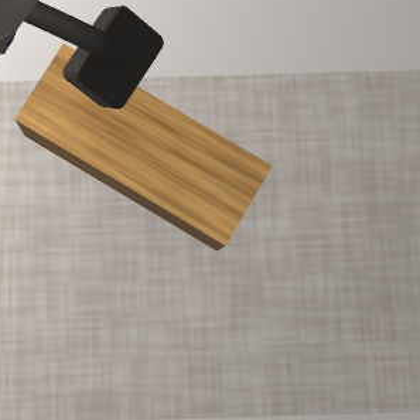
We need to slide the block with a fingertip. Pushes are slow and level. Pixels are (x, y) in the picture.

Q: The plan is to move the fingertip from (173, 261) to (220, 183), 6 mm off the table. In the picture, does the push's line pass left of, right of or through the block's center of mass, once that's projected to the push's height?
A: Right of it

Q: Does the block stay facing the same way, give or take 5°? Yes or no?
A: No
